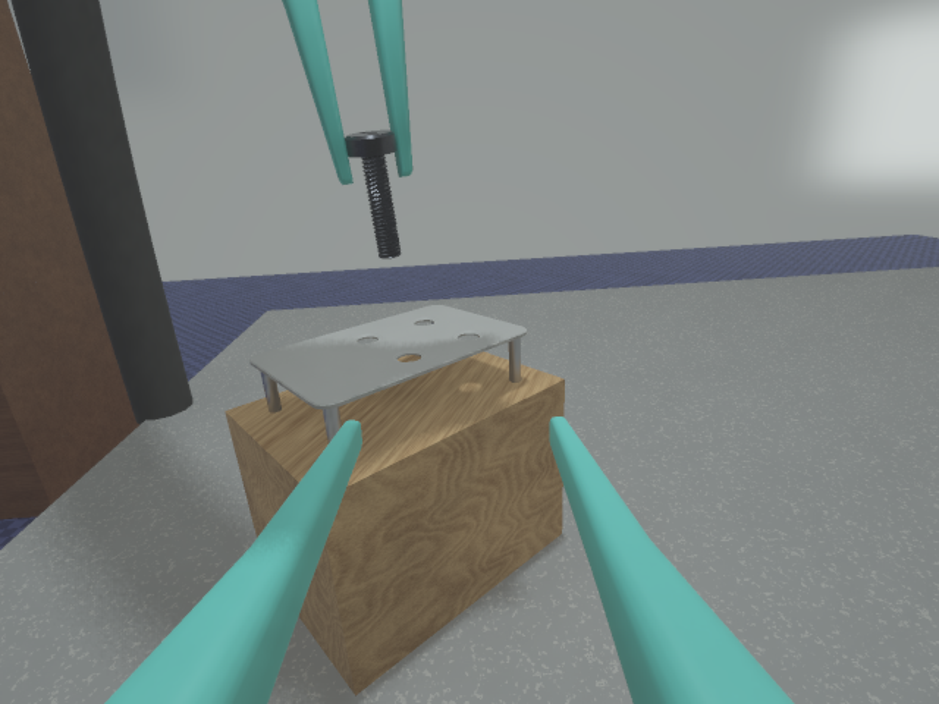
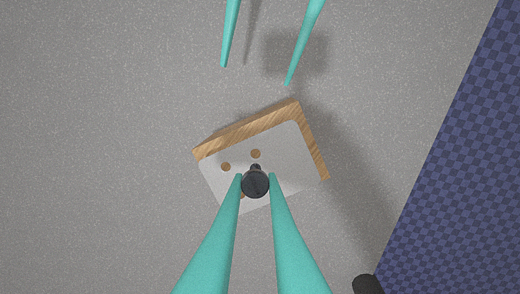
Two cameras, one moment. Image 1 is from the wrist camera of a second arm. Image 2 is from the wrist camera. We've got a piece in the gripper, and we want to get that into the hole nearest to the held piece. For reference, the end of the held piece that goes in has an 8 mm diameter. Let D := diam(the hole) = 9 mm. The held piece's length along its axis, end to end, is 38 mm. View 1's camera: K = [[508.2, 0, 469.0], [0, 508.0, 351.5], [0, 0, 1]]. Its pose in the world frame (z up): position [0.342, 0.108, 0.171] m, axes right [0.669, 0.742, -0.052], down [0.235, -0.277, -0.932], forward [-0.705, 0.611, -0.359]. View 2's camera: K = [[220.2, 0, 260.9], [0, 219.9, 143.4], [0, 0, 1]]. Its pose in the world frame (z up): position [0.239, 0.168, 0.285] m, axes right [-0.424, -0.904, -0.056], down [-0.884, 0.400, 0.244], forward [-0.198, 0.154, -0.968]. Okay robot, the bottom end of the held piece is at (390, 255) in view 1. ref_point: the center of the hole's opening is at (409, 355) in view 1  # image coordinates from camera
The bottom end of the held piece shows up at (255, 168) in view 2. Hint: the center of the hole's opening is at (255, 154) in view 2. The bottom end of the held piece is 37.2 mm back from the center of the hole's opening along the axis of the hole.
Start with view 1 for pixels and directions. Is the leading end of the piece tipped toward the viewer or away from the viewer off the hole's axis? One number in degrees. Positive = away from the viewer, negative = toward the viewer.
8

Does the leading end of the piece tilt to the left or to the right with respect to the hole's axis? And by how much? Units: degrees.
Right, 3°

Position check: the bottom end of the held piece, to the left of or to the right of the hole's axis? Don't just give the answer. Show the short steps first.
Leading end at (390, 255), hole at (409, 355)
Gap along the axis ≈ 37.2 mm
Pushed straight in, it lands at (401, 357)
Its miss has a component of 8.2 px to the left
Scale that way ≈ 2.76 px/mm
Offset = 8.2 / 2.76 = 3.0 mm
Answer: Left
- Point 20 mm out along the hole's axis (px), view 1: (403, 303)
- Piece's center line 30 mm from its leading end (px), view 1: (374, 162)
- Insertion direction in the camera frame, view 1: [0.05, 0.93, 0.36]
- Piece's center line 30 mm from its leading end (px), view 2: (255, 180)
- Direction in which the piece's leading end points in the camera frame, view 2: [-0.02, -0.12, 0.99]
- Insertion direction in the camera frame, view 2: [0.06, -0.24, 0.97]
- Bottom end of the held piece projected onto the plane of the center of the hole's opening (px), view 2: (259, 153)
